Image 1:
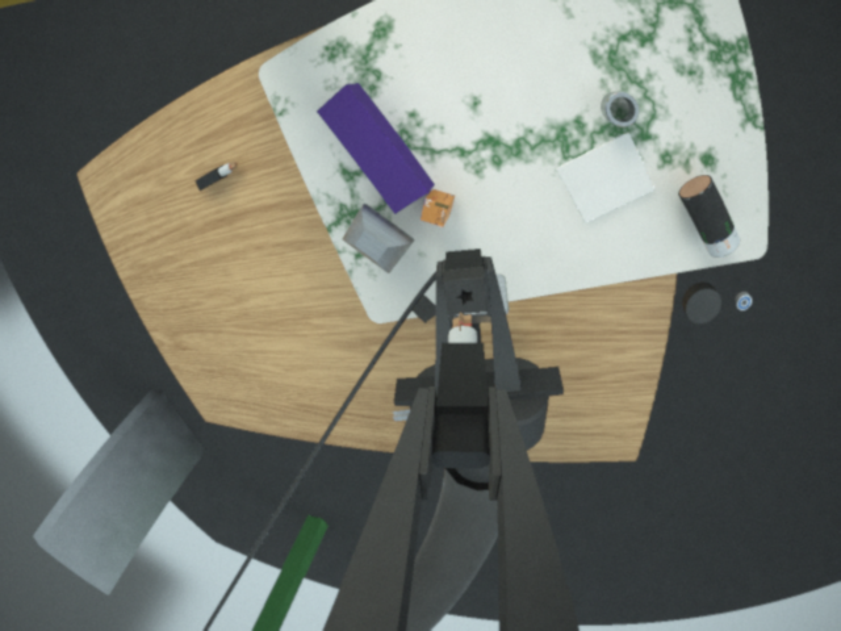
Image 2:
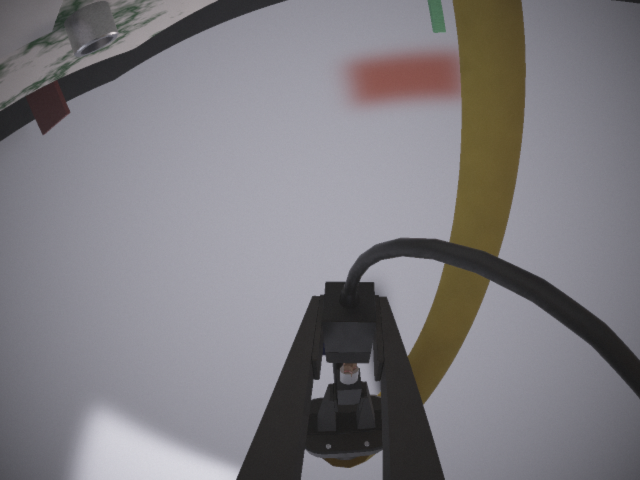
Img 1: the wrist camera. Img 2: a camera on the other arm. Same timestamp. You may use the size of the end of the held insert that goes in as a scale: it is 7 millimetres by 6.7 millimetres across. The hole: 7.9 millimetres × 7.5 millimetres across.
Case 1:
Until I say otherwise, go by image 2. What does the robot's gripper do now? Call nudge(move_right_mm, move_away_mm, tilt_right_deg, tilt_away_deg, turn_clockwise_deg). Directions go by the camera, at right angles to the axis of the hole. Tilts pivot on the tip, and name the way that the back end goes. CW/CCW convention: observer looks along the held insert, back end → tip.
nudge(-1.0, -1.9, 0, 0, -6)
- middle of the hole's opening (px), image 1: [465, 297]
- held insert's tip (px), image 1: [462, 319]
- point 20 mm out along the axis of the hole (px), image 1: [465, 321]
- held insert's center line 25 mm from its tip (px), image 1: [462, 359]
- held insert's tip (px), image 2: [349, 361]
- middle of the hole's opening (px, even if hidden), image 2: [348, 345]
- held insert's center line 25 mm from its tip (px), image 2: [348, 379]
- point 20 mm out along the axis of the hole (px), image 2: [347, 364]
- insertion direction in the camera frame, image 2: [-0.06, -0.74, -0.67]
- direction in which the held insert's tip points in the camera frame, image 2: [-0.06, -0.74, -0.67]
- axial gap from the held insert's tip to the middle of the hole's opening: 21.2 mm
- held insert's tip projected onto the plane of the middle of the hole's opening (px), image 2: [350, 342]
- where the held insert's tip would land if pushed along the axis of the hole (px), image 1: [462, 293]
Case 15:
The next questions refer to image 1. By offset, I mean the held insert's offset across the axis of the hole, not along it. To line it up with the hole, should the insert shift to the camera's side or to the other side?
the other side
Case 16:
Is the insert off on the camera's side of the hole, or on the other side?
the camera's side
